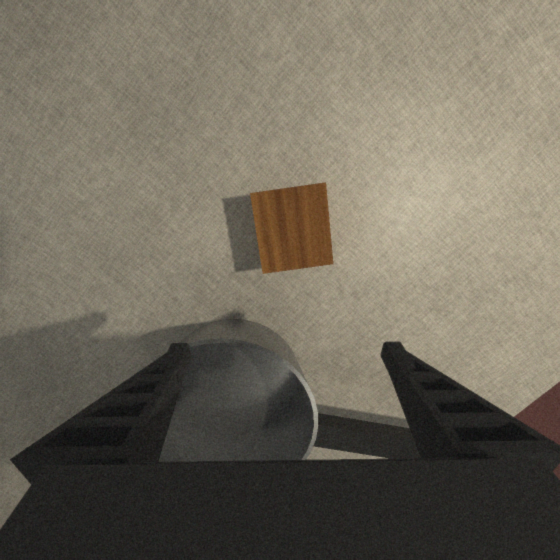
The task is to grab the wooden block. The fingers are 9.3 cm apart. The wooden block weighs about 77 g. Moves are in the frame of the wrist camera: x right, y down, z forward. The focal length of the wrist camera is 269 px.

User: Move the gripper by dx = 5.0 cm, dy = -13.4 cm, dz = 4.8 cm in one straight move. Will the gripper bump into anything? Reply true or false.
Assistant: false

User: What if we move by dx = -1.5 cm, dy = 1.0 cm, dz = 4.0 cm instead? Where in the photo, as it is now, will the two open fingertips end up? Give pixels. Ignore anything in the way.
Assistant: (188, 349) and (334, 348)

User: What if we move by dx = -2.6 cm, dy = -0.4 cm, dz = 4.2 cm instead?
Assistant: (171, 327) and (316, 326)

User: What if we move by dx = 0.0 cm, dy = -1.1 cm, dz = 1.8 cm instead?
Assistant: (201, 322) and (369, 320)

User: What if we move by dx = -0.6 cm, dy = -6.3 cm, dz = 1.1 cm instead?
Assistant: (186, 225) and (363, 224)

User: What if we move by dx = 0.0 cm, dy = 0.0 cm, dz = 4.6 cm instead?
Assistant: (213, 332) and (355, 331)

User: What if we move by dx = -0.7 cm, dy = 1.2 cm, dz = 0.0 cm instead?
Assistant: (177, 375) and (368, 373)

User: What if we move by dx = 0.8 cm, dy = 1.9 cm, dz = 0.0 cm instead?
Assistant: (206, 389) and (397, 387)

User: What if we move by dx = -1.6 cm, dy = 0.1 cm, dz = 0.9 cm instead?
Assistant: (166, 347) and (344, 345)
